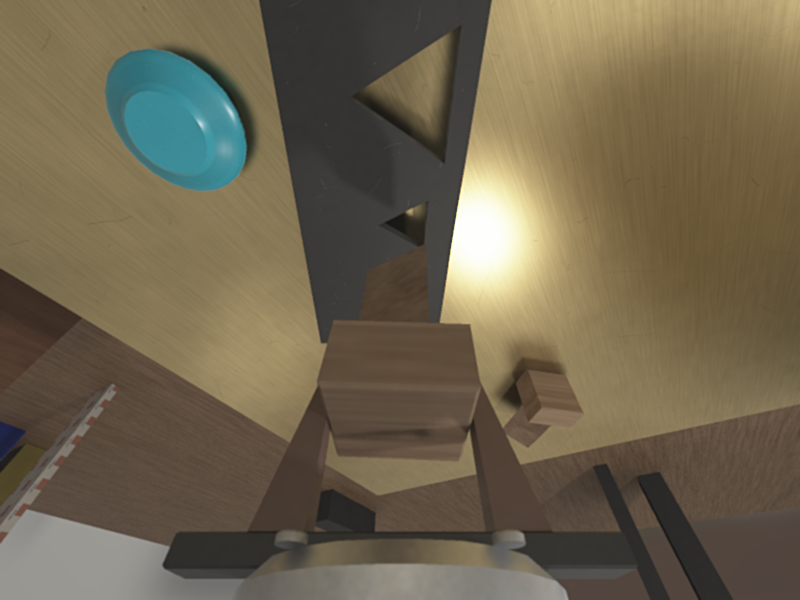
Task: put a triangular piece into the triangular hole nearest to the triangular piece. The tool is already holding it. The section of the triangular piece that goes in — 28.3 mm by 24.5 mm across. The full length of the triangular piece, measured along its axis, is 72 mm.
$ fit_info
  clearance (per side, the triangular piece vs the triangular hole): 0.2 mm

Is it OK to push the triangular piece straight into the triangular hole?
No. Swing the triangular piece's rear end 2° to the right, pivoting on its tip. Turn it 2° clockwise, as seen from its rear end. Move the triangular piece 2.9 mm to the right and 0.6 mm nearer to the camera. Then push it straight in.
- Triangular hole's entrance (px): (410, 226)
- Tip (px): (405, 271)
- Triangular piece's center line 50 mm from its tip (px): (401, 362)
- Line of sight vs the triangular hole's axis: 28°
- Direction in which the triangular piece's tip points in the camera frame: [0.04, -0.65, 0.76]
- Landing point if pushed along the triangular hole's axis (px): (404, 227)
